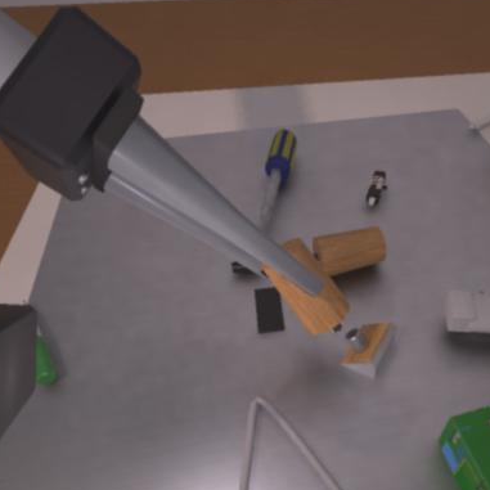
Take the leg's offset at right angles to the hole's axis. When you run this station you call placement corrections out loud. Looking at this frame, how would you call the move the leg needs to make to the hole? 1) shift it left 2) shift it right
2
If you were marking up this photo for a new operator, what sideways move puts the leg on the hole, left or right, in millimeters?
Right, 6 mm
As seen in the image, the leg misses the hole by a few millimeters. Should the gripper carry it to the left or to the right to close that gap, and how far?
To the right, 6 mm
